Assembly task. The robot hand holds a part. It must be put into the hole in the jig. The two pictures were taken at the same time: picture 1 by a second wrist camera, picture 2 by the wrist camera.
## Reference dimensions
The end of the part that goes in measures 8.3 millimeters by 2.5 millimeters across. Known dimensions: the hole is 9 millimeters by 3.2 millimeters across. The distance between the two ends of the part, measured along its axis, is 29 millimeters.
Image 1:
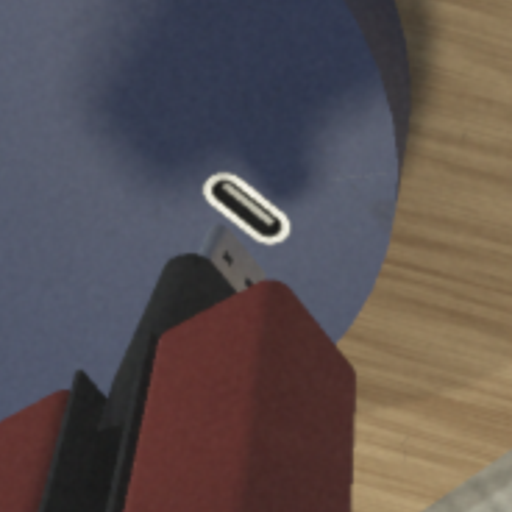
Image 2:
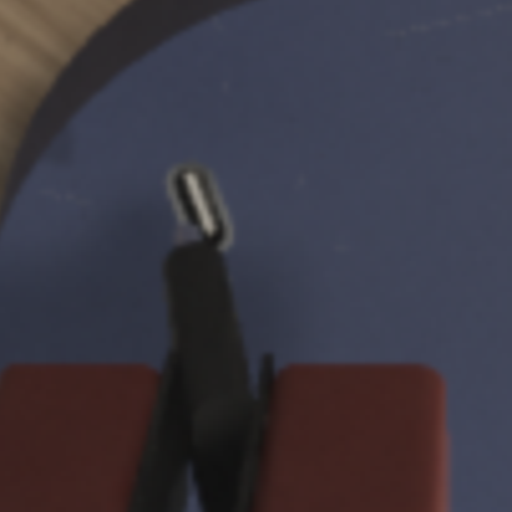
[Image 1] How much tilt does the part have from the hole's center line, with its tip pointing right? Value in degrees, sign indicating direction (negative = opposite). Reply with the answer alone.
5
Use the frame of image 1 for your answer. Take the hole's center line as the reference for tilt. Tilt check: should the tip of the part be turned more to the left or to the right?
left
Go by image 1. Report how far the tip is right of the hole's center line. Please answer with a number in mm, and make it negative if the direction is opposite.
0
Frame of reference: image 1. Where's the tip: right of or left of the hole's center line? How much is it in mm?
0 mm
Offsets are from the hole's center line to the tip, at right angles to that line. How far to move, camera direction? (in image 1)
1 mm away from the camera.
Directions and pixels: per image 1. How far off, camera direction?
1 mm too close to the camera.
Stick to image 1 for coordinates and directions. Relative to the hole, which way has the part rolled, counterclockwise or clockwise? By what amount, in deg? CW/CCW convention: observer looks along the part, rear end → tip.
clockwise, 14°
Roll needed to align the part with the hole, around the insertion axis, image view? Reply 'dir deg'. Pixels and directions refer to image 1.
ccw 14
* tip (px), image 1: [238, 252]
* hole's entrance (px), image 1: [247, 208]
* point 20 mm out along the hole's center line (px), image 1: [211, 334]
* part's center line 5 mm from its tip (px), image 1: [224, 286]
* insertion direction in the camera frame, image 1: [0.16, -0.47, 0.87]
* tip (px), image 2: [189, 261]
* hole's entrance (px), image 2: [200, 208]
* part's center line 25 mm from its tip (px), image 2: [221, 431]
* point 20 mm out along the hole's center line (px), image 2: [194, 334]
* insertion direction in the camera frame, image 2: [-0.04, -0.39, 0.92]
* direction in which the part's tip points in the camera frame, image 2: [-0.17, -0.37, 0.91]
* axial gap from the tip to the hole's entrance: 8 mm
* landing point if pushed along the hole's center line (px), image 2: [191, 211]
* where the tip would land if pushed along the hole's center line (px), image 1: [251, 203]
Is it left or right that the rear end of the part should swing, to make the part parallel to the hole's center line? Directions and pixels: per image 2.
left
